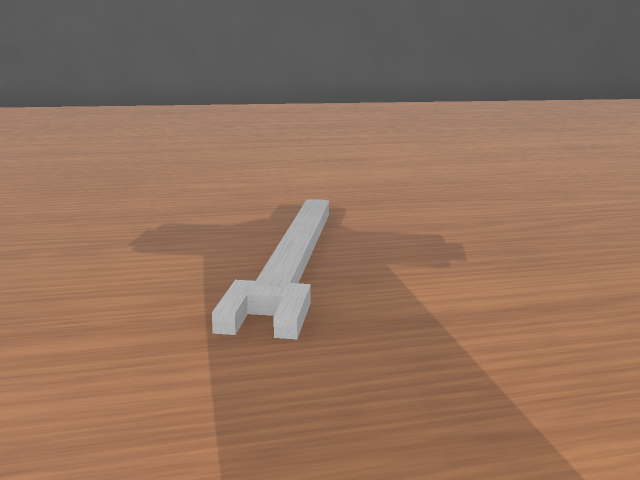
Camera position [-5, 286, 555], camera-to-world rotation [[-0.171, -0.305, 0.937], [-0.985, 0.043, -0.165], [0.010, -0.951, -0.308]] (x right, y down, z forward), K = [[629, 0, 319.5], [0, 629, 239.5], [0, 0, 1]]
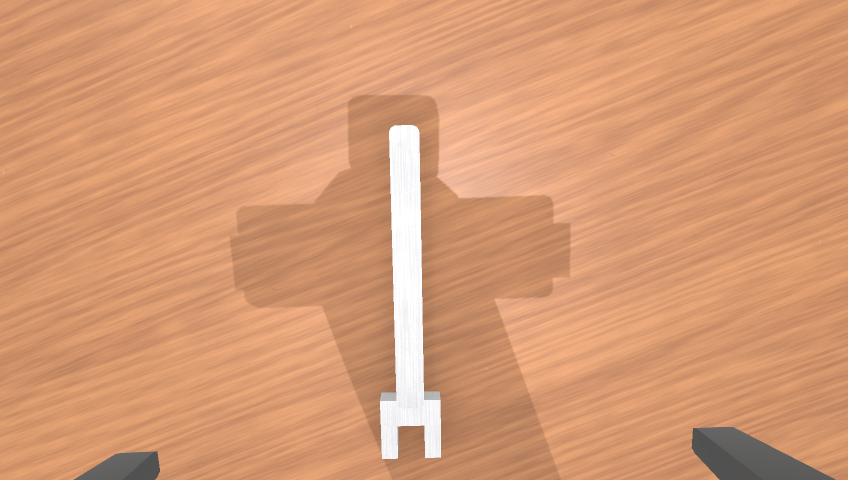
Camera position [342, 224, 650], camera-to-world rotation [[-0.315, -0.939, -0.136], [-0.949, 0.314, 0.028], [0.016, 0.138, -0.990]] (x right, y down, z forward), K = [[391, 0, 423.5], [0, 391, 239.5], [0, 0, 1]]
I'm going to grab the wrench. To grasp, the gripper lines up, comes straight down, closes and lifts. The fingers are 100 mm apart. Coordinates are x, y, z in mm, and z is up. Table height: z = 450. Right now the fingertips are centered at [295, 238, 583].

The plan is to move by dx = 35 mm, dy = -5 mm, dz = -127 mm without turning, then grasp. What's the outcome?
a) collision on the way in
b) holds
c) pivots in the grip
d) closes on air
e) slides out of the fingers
b

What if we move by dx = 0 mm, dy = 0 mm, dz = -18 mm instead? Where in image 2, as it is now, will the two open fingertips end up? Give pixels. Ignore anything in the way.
[209, 406] and [638, 388]

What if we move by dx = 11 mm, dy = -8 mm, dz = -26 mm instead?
[240, 339] and [643, 323]

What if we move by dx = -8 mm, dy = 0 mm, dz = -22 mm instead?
[231, 426] and [637, 409]

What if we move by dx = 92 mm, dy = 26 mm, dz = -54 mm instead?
[68, 88] and [410, 77]

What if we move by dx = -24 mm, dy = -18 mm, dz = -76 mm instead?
[356, 363] and [614, 353]
